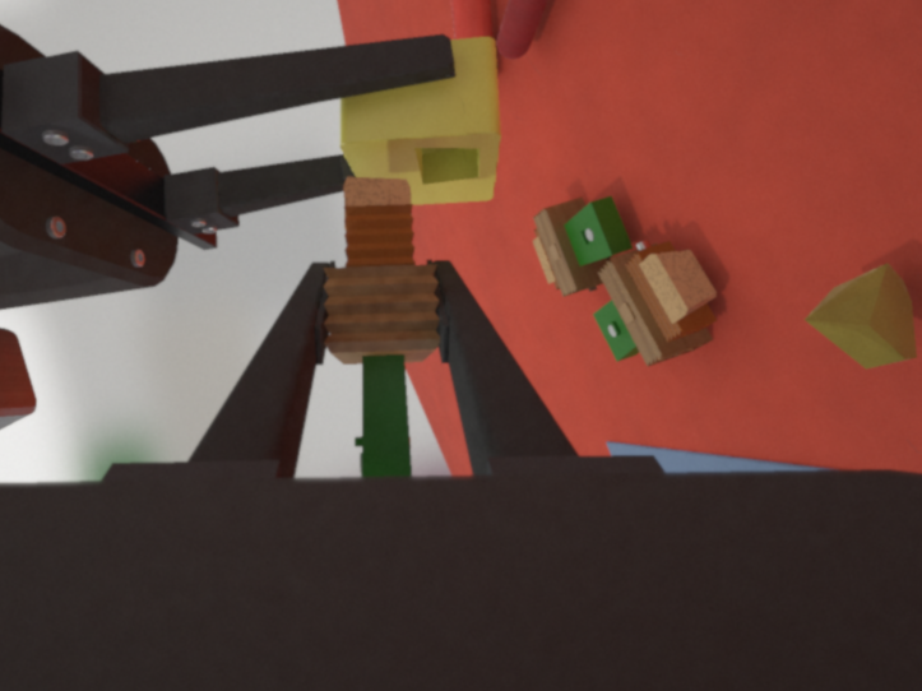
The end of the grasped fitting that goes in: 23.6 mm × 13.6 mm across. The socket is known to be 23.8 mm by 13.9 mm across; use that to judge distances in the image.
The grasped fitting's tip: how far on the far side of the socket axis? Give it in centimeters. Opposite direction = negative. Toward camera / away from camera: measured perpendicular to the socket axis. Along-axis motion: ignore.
-0.5

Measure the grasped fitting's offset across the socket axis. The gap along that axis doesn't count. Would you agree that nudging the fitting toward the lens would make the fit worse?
Yes

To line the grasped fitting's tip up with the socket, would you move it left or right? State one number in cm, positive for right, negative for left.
1.6

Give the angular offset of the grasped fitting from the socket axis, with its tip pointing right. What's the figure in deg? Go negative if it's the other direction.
-1

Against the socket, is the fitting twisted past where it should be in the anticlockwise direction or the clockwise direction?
clockwise

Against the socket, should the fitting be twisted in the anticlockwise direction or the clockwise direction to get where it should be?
anticlockwise
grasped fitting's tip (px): (377, 193)
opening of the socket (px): (448, 165)
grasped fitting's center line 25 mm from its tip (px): (381, 304)
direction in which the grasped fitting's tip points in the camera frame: [-0.03, -0.97, 0.23]
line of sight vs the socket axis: 69°

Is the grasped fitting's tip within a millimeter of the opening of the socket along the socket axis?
no
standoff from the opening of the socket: 0.8 cm
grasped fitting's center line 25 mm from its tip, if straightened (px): (379, 304)
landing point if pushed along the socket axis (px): (377, 160)
